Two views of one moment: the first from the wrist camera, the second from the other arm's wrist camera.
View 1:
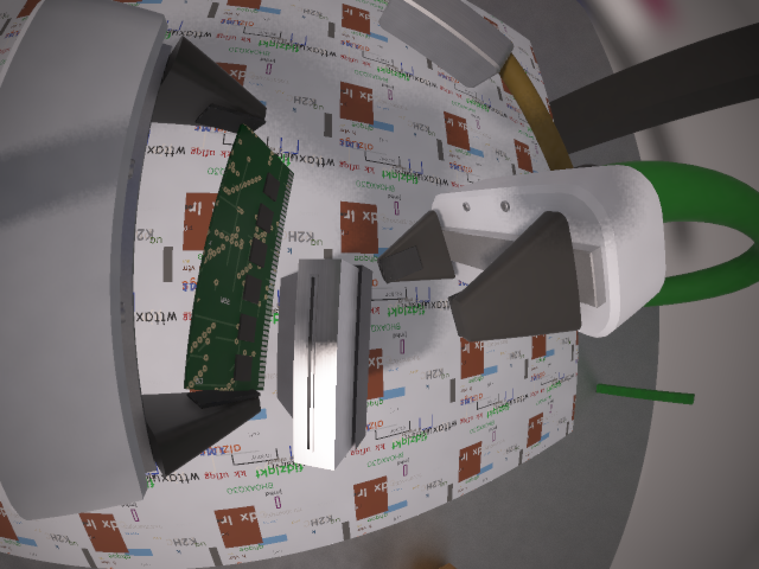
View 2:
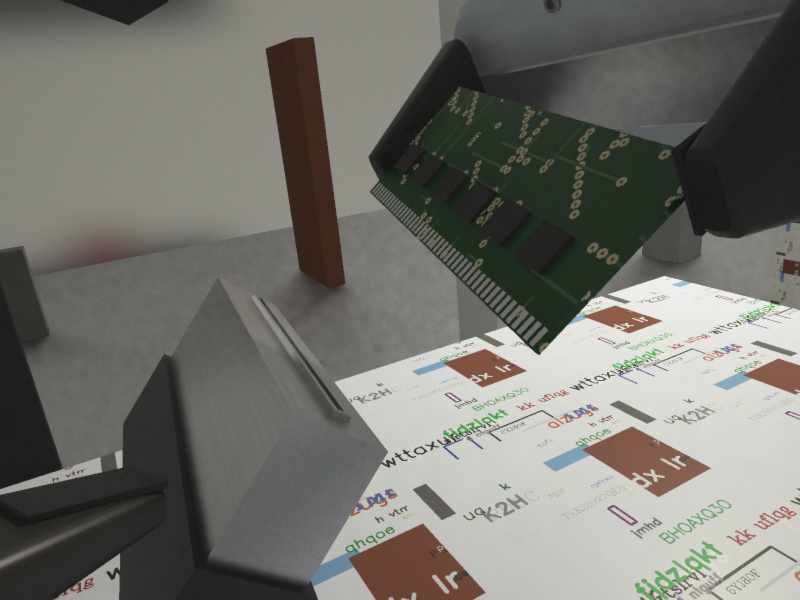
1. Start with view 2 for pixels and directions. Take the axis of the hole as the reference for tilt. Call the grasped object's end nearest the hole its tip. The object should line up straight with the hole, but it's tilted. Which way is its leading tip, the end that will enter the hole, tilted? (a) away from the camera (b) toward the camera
a
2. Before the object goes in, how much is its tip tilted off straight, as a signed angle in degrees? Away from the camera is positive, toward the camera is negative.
+6°
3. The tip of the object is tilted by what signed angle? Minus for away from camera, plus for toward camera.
-6°
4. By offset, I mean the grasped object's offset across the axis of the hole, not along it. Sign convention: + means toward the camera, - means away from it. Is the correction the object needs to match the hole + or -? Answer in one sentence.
The correction is -.
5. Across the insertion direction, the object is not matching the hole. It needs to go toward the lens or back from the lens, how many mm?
Back from the lens, 39.8 mm.
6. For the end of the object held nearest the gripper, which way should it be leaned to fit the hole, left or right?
left
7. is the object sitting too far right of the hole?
yes
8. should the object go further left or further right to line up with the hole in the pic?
further left
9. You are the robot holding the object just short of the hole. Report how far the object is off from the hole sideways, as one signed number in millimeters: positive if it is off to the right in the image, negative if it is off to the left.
+18.1 mm
